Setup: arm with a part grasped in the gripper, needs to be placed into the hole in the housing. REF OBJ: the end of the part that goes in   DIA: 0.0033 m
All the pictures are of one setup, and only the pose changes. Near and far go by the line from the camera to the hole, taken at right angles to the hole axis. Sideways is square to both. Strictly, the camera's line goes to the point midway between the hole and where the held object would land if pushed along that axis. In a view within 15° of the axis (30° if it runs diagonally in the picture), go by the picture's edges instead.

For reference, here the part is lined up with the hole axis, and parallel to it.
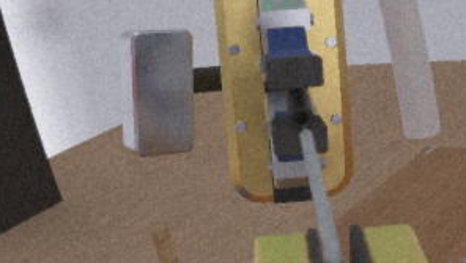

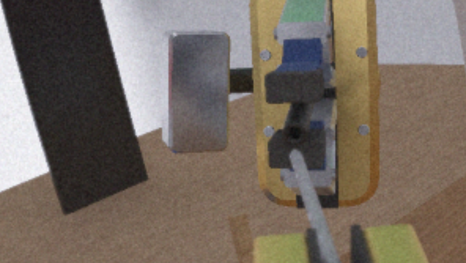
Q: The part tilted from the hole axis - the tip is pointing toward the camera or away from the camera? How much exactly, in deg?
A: away, 9 deg
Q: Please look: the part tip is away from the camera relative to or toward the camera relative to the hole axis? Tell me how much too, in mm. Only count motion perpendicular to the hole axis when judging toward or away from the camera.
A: away, 1 mm
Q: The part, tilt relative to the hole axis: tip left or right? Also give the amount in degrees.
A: left, 10 deg
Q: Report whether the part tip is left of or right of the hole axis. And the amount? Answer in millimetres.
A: right, 1 mm
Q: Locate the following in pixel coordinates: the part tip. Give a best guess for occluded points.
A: (294, 150)
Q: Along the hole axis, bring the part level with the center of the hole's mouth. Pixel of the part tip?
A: (296, 137)

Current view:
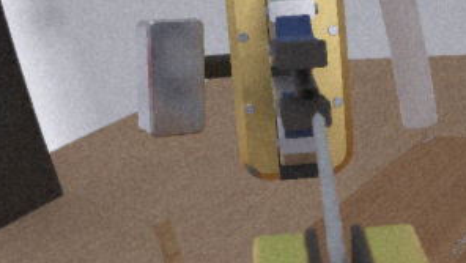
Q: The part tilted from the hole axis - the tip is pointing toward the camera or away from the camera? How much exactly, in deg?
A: toward, 3 deg
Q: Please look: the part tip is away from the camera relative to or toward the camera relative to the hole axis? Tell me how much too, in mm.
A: toward, 5 mm
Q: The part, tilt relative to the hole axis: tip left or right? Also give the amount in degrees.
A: right, 3 deg
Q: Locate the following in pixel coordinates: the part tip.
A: (317, 113)
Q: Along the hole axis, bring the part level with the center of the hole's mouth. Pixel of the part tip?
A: (307, 81)

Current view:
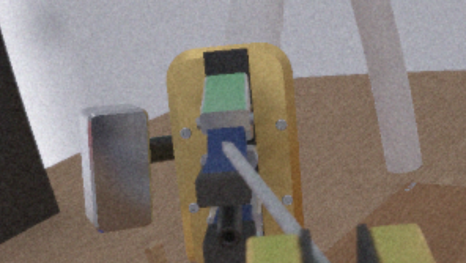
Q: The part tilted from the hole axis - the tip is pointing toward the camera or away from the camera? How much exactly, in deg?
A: away, 3 deg
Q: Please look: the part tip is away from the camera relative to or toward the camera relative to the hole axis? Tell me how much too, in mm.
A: toward, 31 mm
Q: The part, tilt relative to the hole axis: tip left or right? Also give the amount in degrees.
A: left, 17 deg
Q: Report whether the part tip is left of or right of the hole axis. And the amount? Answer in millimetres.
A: left, 3 mm
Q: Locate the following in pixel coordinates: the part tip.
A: (223, 142)
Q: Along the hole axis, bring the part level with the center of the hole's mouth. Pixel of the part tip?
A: (224, 140)

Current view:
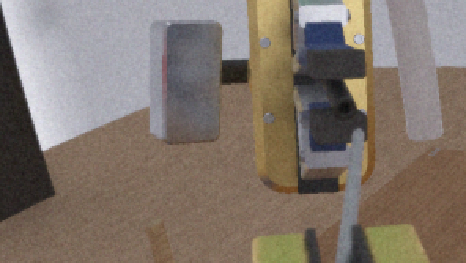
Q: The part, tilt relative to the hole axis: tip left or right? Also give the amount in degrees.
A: right, 11 deg
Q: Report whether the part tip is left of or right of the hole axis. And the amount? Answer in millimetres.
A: right, 1 mm
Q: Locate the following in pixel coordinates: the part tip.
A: (359, 128)
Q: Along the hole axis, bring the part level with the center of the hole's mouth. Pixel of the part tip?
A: (350, 109)

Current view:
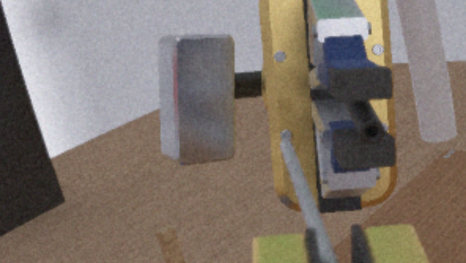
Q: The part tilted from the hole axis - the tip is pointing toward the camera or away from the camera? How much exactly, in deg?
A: away, 1 deg
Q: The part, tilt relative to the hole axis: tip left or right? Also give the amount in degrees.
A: left, 5 deg
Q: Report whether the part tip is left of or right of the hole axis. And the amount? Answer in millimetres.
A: left, 24 mm
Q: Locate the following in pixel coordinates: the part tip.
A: (283, 138)
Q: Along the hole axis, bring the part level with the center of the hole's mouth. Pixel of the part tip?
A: (283, 137)
